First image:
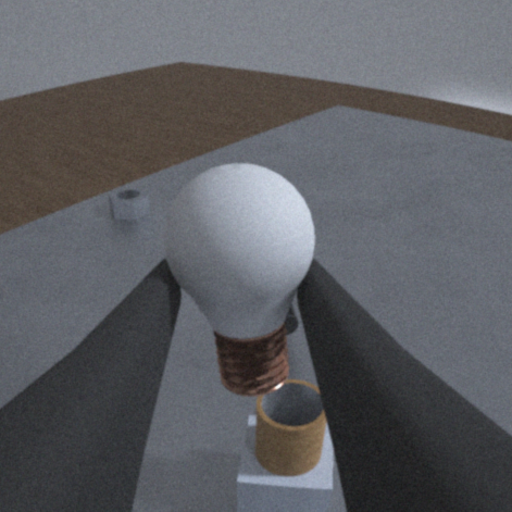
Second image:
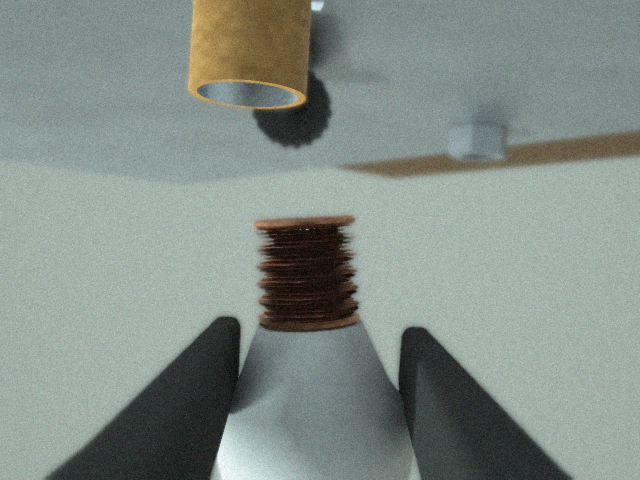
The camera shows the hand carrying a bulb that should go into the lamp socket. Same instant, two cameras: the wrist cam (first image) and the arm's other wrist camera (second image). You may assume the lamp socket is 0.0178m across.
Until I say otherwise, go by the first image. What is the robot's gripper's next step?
Swing the bulb's tail end 6° to the right and 5° nearer to the camera, pivoting on its leading end. Move the bulb 10.3 mm to the right and 12.7 mm further from the camera. Then slide it straight in.

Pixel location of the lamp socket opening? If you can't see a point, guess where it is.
(292, 403)

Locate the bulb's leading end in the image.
(255, 376)

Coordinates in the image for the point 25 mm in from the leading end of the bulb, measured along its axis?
(244, 286)

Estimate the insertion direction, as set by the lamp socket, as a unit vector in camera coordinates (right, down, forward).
[0.00, 0.92, 0.40]

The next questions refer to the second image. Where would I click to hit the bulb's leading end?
(304, 217)

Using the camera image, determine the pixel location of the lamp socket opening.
(247, 95)

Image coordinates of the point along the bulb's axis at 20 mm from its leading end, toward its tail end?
(310, 341)

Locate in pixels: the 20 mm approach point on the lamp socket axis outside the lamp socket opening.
(240, 207)

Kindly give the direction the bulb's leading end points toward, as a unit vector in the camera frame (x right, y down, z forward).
[-0.05, -1.00, -0.05]

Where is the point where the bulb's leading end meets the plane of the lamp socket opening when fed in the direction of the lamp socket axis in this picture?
(312, 81)

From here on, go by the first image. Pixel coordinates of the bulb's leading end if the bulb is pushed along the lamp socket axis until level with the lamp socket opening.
(253, 434)

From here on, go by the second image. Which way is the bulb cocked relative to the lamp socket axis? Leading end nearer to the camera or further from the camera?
Nearer

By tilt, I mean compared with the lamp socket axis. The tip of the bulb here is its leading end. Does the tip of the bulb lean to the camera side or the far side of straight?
It leans to the camera side, by 5°.
